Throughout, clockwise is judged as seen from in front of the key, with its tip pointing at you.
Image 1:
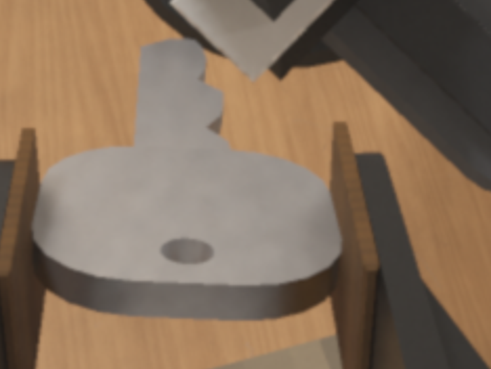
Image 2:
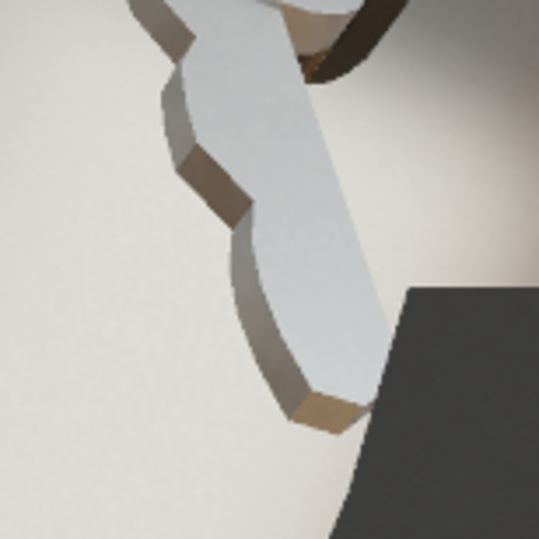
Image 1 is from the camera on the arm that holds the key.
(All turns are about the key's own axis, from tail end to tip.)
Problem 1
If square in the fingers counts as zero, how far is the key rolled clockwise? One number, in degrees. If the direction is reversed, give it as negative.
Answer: -4
